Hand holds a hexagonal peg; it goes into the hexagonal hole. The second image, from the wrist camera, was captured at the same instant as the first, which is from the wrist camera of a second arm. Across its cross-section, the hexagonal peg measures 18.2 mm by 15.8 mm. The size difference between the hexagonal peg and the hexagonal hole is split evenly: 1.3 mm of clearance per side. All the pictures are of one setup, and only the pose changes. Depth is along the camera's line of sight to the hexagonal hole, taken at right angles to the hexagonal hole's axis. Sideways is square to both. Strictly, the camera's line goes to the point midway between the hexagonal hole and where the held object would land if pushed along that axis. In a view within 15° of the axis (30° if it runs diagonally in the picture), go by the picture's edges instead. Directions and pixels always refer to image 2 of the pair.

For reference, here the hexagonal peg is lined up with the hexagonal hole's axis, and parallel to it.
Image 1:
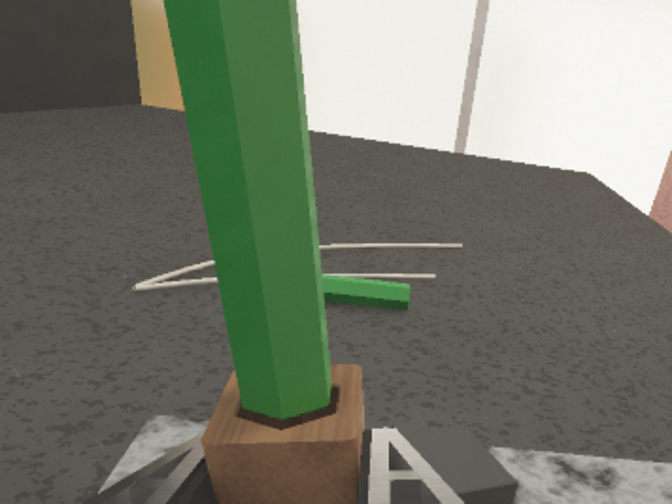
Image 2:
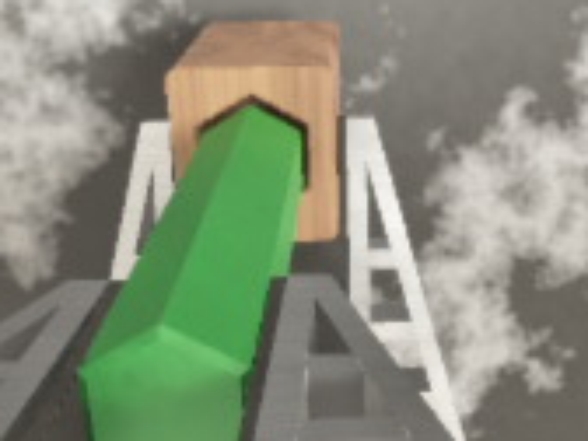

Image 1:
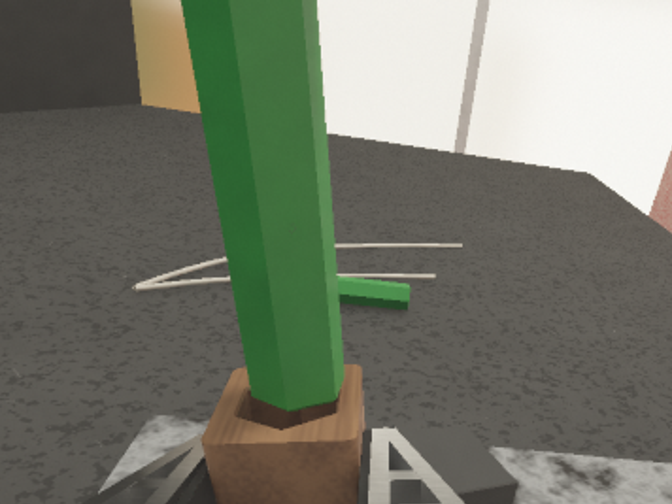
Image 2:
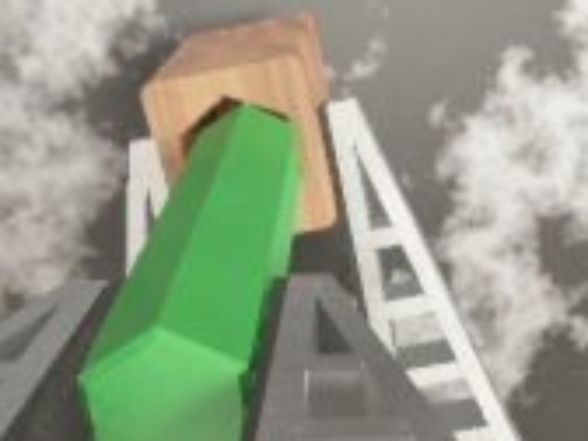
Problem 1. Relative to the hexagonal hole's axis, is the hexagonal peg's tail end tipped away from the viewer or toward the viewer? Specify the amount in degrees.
0°
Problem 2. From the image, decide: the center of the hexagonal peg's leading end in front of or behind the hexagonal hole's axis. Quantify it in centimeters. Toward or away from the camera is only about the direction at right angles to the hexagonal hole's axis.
0.16 cm in front
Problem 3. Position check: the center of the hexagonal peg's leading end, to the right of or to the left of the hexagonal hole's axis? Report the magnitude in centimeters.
0.15 cm right
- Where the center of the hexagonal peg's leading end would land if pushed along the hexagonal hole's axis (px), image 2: [252, 152]
